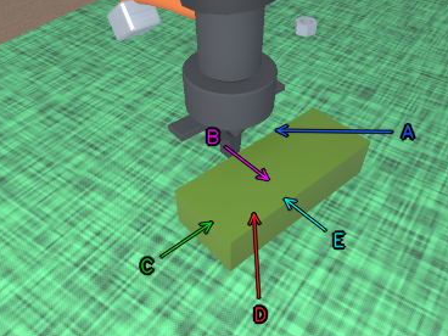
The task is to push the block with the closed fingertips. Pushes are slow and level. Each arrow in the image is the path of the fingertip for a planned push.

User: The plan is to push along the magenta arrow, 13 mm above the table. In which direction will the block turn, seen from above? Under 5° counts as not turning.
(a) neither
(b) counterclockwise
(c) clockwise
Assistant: a
